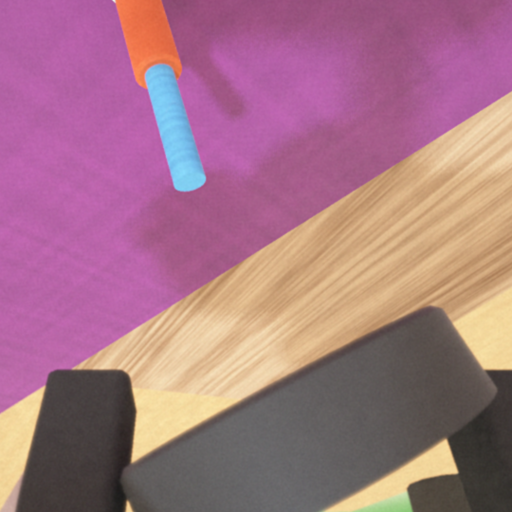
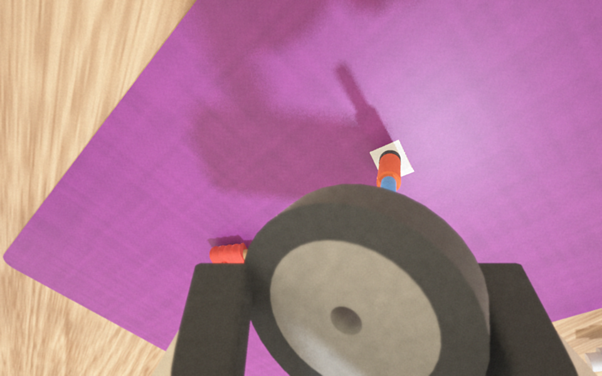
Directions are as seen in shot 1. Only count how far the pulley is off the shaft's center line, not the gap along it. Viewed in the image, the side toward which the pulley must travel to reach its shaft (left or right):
Left

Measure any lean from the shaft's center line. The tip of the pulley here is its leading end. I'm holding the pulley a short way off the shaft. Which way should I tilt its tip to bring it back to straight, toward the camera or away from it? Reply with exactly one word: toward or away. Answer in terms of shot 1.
away

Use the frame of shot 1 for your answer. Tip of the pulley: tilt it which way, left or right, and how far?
11° to the right
